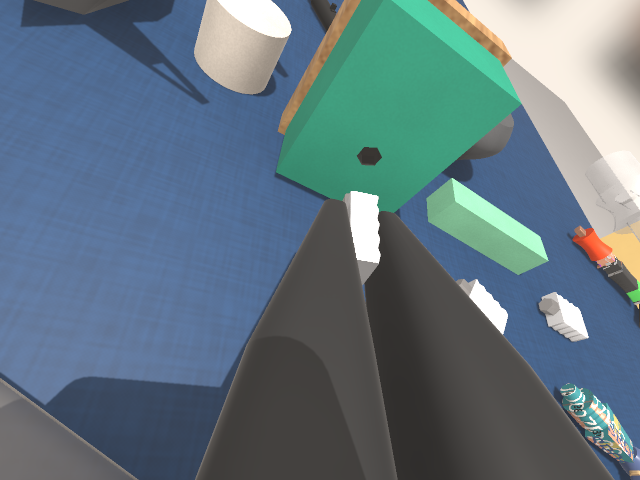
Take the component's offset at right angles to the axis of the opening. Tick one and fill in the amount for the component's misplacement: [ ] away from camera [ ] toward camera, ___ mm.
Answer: Toward camera, 1.9 mm

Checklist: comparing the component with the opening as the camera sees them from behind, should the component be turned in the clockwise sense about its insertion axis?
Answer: Yes

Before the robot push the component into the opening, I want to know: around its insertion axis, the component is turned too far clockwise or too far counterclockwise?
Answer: Too far counterclockwise

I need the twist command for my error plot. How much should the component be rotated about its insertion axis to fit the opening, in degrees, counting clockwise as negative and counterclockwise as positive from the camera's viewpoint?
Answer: -17°

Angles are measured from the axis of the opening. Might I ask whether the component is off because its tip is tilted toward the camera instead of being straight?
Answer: Yes

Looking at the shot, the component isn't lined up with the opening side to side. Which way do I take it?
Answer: Right
